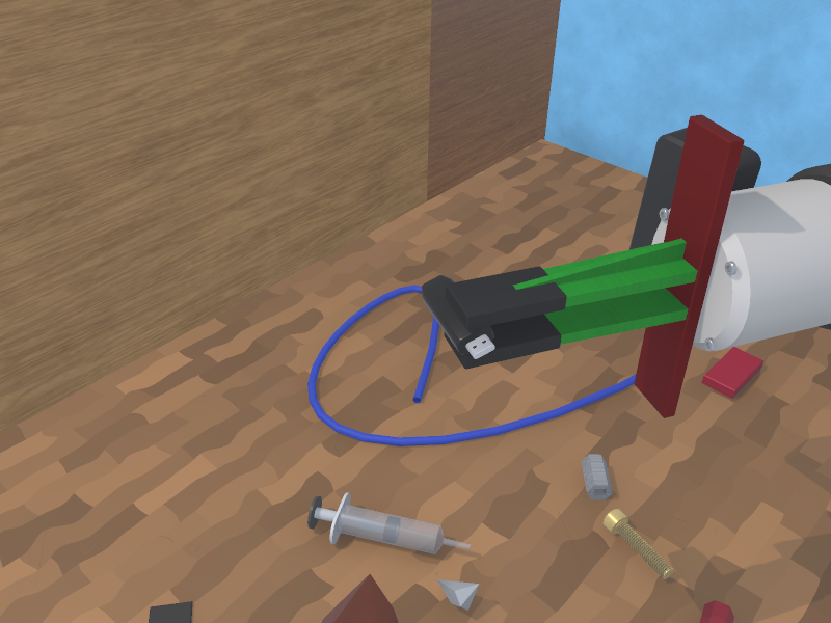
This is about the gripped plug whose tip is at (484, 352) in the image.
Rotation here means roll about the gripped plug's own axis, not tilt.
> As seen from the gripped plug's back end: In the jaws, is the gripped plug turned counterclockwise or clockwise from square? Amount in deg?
20° clockwise
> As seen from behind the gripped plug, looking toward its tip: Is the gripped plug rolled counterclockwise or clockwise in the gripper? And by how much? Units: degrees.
20° clockwise
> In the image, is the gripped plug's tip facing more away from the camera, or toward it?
Toward
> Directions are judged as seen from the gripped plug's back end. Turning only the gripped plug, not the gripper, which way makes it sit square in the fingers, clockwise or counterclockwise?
Counterclockwise
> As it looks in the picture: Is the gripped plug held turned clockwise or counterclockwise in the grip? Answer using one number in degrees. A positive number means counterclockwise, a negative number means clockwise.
20
